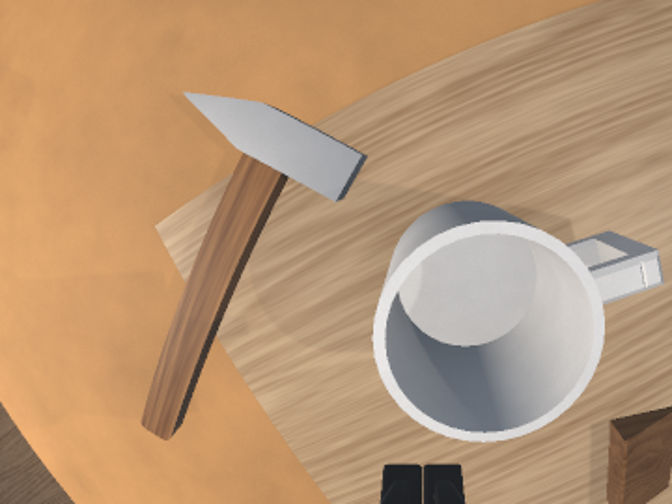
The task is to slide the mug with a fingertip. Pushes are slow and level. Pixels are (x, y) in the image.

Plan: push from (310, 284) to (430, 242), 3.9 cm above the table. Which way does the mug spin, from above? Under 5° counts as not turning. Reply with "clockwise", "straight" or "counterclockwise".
clockwise
